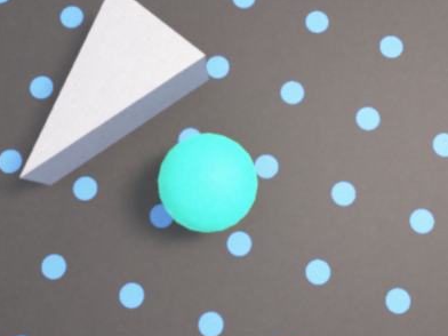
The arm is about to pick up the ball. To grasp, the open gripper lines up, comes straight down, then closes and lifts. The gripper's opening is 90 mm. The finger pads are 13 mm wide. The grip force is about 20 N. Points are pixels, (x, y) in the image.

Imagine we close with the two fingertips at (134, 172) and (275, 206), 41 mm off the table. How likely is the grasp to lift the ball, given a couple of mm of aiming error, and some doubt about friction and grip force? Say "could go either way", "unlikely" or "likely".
could go either way
